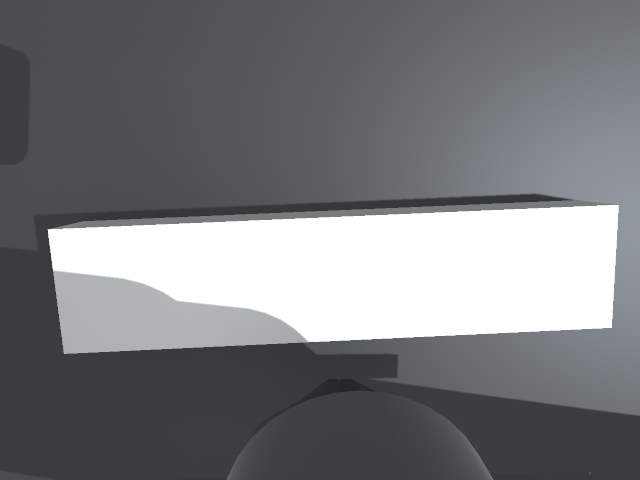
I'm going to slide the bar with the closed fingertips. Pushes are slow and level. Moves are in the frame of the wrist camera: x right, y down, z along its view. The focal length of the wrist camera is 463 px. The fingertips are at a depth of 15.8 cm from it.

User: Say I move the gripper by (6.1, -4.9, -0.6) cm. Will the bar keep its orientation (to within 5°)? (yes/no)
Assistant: no

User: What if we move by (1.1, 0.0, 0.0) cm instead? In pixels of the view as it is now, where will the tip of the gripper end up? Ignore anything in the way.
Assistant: (371, 387)

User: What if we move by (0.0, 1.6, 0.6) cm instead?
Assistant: (338, 427)
